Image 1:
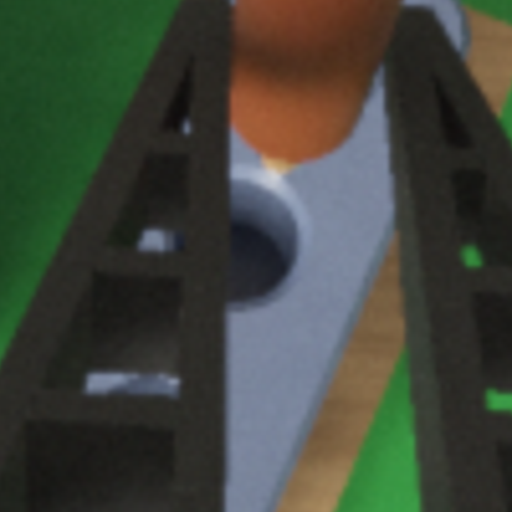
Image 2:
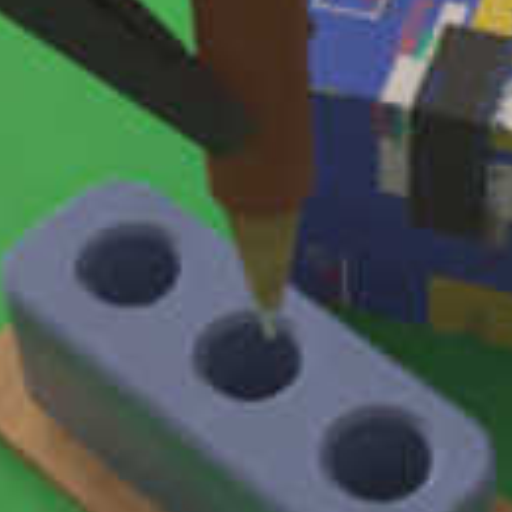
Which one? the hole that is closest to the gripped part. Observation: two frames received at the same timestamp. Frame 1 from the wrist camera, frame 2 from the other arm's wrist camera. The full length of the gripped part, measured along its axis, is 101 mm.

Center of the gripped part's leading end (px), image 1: x=275, y=172
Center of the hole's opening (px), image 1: x=237, y=237
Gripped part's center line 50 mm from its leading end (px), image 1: x=307, y=39
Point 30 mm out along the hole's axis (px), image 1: x=248, y=177
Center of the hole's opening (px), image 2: x=251, y=355
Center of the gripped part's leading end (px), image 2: x=270, y=334
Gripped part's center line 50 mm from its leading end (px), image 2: x=253, y=77
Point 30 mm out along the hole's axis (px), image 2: x=240, y=218
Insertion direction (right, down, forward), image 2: [0.05, 0.61, 0.79]
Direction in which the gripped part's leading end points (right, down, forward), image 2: [0.05, 0.61, 0.79]
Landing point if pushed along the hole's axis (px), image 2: x=274, y=384
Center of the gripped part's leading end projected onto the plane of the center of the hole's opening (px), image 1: x=270, y=195
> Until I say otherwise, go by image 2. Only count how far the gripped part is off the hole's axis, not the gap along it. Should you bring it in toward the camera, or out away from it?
Out away from it
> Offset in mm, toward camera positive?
5.6 mm
